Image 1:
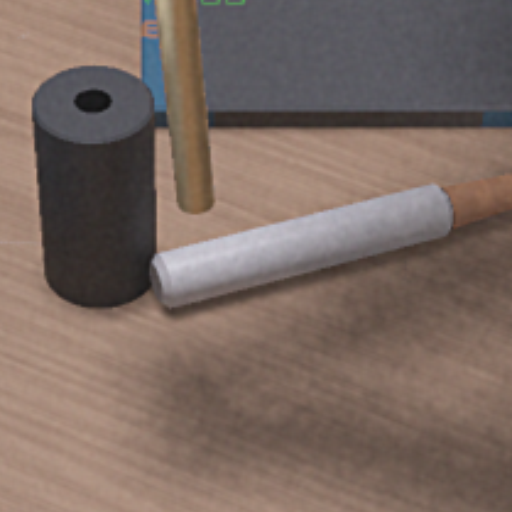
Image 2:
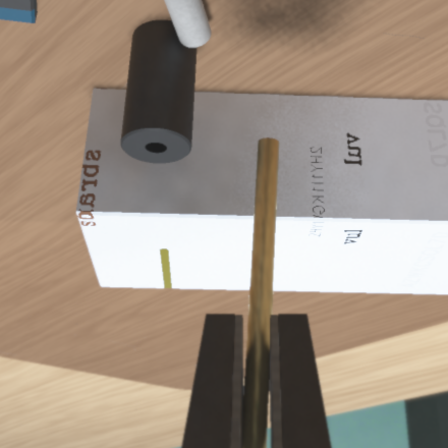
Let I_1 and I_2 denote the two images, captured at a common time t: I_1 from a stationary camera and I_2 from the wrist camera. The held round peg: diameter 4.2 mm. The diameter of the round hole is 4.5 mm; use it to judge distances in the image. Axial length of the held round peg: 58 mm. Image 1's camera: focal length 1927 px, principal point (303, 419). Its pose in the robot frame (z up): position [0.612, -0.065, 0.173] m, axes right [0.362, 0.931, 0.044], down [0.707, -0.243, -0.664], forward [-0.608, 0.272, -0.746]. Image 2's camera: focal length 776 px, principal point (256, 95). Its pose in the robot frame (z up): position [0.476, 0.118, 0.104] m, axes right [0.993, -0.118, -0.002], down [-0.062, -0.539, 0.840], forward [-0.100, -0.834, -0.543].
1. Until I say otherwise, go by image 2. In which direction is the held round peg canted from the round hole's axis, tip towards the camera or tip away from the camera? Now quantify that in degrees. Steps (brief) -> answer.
Tip at (268, 142)
50 mm back along its center line: (255, 419)
If it were straight, that would be at (270, 416)
The difference has a component of 4.8 px away from the camera
At about 1.29 px/mm, that's 4.8 / 1.29 = 3.7 mm
Its back end leans asin(3.7 / 50) = 4° that way, so its tip points towards the camera
Answer: towards, 4°
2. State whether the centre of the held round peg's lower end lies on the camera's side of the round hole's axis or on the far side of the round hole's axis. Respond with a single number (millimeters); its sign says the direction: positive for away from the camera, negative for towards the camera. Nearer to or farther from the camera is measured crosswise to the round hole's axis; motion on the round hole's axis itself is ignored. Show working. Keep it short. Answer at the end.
Image 2: tip at (268, 142), round hole at (156, 147)
Image 1: tip at (196, 201), round hole at (92, 101)
Let g be the gap along the axis, d the offset away from image 2's camera, and s the offset to the right in image 2
s ≈ 22.3 mm
In image 2 it looks -2.6 mm out along the axis: 0.88 g + 0.48 d - 0.04 s = -2.6
In image 1 it looks 10.7 mm across the axis (right is positive): -1.0 d + 0.08 s = 10.7
Solving: g = 2.9 mm, d = -8.9 mm
Answer: -8.9
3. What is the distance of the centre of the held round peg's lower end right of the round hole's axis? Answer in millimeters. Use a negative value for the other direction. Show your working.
Tip at (268, 142), round hole at (156, 147)
Gap along the axis ≈ 2.9 mm
Pushed straight in, it lands at (268, 129)
Its miss has a component of 111.6 px right
Scale that way ≈ 5.01 px/mm
Offset = 111.6 / 5.01 = 22.3 mm
Answer: 22.3
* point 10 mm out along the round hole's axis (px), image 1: (89, 32)
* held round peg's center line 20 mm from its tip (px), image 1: (180, 52)
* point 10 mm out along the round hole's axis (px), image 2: (152, 192)
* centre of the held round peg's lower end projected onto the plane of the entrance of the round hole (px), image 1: (196, 221)
